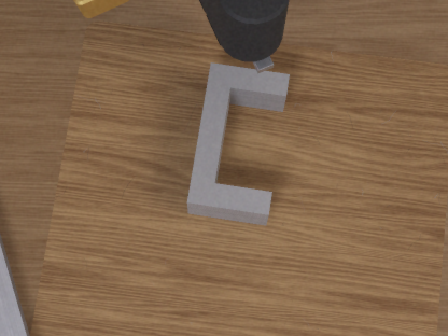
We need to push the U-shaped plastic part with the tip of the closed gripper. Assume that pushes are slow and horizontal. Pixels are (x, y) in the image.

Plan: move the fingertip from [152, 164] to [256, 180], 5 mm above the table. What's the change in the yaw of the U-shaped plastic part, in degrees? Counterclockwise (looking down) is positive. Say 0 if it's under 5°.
41
